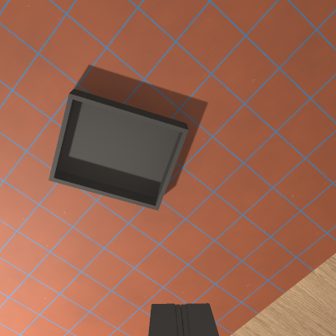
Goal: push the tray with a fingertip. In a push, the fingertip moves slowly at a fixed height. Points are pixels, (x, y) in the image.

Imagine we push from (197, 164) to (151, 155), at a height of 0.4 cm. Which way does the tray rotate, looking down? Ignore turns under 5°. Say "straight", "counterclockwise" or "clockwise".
straight
